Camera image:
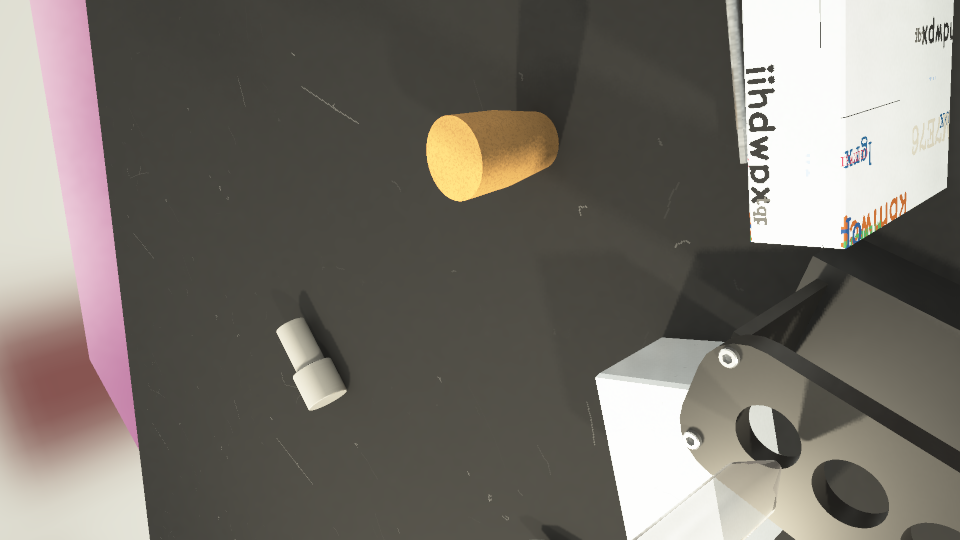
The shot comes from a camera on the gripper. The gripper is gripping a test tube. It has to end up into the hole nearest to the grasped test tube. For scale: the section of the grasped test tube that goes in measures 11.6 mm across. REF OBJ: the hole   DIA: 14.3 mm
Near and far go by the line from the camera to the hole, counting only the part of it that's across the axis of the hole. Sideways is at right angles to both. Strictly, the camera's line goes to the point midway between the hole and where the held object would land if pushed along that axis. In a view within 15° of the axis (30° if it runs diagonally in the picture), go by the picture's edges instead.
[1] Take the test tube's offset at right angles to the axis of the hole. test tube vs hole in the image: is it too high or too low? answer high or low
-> low
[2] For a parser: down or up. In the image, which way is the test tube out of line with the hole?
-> down
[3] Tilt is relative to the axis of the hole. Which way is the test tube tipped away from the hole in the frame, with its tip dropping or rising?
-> dropping
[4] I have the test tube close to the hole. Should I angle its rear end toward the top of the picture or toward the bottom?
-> Bottom
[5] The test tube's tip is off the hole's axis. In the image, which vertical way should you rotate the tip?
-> Up
